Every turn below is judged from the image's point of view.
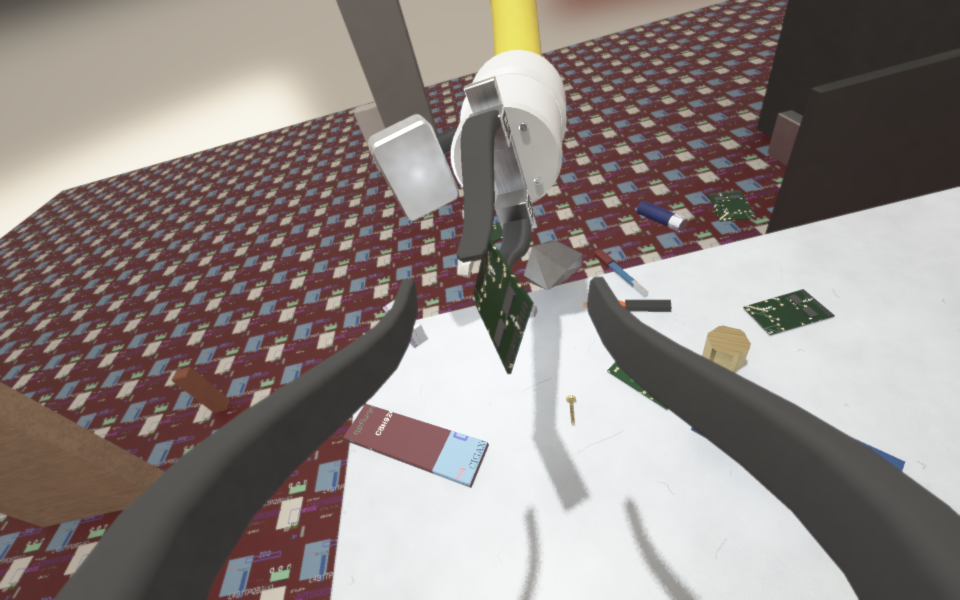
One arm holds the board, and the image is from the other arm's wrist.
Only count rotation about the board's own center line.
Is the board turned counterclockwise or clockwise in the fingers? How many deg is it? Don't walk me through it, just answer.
32 degrees clockwise

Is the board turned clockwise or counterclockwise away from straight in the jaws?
Clockwise
